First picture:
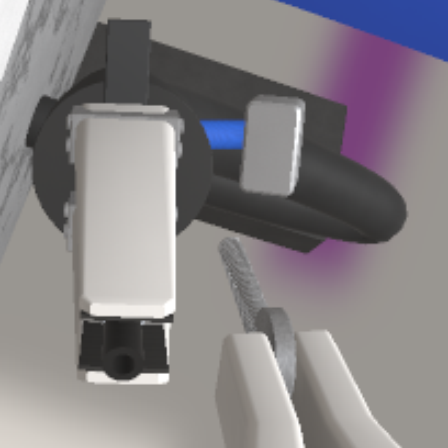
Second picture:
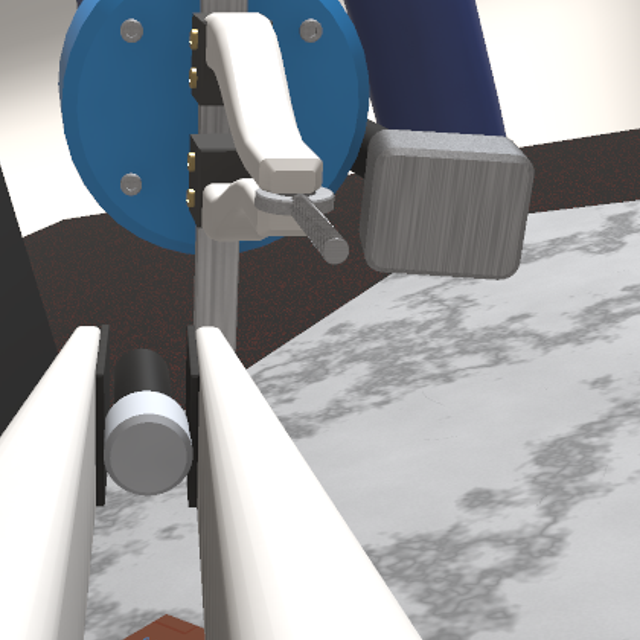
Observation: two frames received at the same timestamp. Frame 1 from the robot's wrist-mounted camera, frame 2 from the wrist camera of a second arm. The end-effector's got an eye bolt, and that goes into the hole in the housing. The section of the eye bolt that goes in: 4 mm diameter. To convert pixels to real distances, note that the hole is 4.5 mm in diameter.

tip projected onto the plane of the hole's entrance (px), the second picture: [346, 266]
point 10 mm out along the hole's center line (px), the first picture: [122, 395]
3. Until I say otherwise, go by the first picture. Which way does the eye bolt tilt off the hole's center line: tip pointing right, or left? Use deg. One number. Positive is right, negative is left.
-1
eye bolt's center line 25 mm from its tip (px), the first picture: [261, 332]
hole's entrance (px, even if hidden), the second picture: [141, 374]
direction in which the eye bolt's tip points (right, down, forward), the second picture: [0.09, 0.37, -0.93]
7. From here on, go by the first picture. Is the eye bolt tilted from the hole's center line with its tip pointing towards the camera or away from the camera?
towards
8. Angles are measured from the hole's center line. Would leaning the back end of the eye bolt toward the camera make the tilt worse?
No
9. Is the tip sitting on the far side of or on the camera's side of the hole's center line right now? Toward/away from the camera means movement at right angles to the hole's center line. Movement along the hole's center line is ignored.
camera's side
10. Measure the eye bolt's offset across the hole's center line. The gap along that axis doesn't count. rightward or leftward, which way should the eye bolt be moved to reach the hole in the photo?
leftward
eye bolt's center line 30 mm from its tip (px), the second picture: [295, 200]
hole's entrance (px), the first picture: [122, 364]
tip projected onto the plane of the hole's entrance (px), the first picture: [223, 228]
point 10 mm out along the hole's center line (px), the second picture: [139, 351]
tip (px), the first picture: [230, 246]
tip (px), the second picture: [336, 251]
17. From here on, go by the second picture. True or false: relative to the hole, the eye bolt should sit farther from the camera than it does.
True
